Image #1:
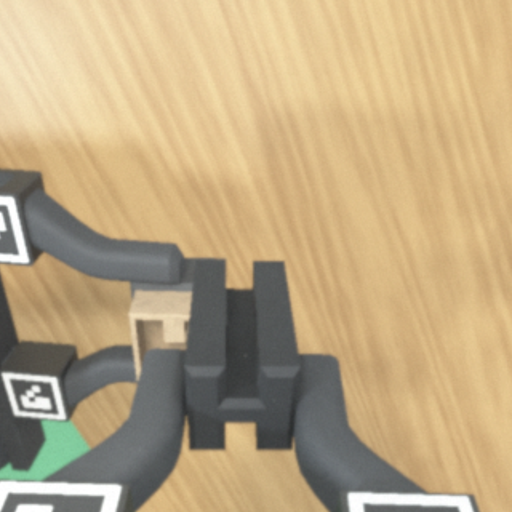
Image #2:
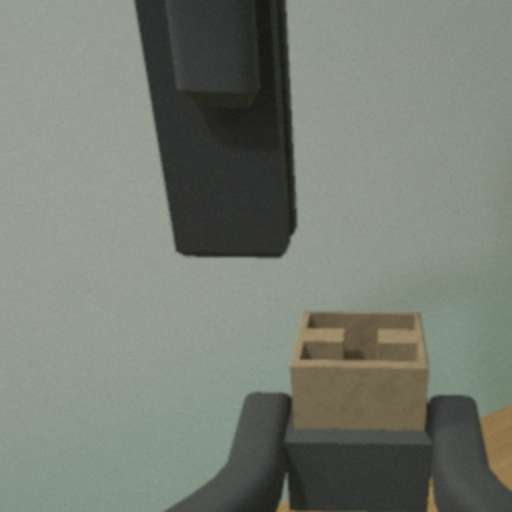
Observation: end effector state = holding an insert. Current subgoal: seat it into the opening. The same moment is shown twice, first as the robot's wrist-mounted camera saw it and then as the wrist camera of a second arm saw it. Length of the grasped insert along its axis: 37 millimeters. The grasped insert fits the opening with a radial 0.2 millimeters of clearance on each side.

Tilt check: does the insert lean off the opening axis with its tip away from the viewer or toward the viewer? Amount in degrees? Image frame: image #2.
Toward, 1 degree

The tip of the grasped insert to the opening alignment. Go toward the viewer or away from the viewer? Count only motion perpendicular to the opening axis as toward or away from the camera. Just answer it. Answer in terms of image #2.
Toward

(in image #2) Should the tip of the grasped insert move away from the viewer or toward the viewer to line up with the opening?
Toward
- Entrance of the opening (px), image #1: (175, 351)
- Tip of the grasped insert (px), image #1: (239, 296)
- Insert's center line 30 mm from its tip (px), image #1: (241, 387)
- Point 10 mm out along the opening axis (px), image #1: (171, 377)
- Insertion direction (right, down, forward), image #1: [-0.01, -0.65, 0.76]
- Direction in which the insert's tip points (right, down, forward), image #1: [-0.03, -0.65, 0.76]
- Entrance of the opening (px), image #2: (360, 335)
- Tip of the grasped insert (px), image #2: (241, 244)
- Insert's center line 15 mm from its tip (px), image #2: (231, 145)
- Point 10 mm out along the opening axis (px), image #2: (361, 272)
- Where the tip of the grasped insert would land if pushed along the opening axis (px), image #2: (247, 298)
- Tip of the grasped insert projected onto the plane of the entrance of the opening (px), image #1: (239, 275)

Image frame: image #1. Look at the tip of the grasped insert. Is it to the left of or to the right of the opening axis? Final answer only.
Right

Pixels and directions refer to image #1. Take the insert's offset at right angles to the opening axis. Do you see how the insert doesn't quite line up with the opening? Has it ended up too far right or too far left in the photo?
It's ended up too far right.
